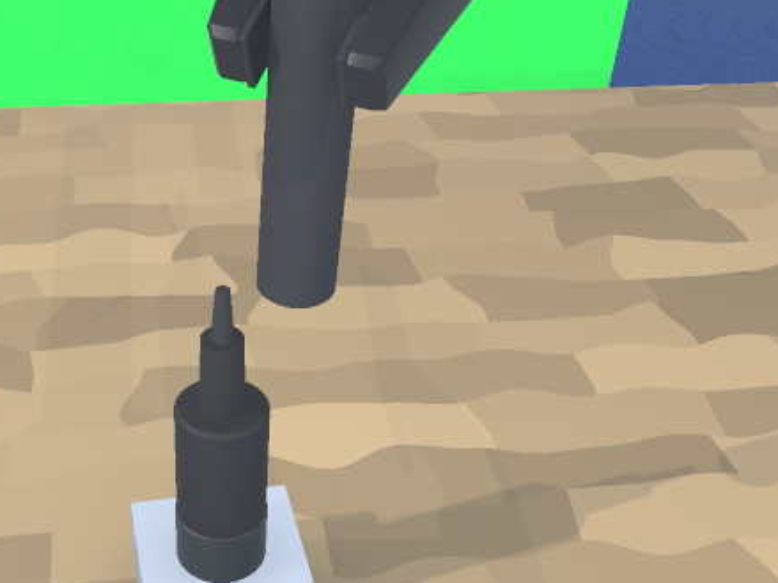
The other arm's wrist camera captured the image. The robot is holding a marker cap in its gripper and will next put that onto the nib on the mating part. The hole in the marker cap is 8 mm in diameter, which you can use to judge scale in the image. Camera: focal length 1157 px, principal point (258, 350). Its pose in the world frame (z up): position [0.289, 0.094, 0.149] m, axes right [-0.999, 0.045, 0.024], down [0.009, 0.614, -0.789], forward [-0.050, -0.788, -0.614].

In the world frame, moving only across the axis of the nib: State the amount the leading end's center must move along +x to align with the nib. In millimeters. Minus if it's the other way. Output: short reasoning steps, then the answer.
Move right ≈ -9.5 mm, along [-1.00, 0.06, 0.00]
Move farther from the camera ≈ -0.9 mm, along [-0.06, -1.00, 0.00]
x: -9.5 × -1.0 + -0.9 × -0.06 = 9.6 mm
Answer: 9.6
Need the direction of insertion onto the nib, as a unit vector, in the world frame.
[0.00, 0.00, -1.00]
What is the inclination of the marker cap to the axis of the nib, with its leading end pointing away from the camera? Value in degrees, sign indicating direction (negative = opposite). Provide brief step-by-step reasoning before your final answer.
If it were straight, the marker cap would be seen about 55° from end-on
It's seen about 55° from end-on
Its rear end leans 55 - 55 = 0°
Answer: 0
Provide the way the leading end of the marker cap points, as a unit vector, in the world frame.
[0.02, -0.02, -1.00]
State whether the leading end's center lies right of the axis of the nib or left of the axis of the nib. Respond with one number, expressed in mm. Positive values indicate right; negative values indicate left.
9.5
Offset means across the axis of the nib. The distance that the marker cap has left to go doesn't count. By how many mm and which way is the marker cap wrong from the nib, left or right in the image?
9.5 mm right
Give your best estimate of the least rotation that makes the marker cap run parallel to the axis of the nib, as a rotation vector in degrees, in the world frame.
[1, 1, 0]
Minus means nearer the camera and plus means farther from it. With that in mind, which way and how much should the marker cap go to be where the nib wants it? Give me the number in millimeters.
-0.9 mm
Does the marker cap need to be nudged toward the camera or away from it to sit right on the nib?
Toward it
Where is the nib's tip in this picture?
(222, 289)
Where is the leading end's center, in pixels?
(295, 286)
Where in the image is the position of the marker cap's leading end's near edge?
(296, 309)
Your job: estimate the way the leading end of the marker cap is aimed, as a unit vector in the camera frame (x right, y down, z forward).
[-0.05, 0.78, 0.63]
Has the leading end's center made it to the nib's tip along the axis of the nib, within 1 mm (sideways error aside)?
yes
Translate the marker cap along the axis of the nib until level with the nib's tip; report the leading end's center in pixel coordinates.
(295, 287)
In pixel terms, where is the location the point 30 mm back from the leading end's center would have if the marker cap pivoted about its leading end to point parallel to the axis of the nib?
(307, 71)
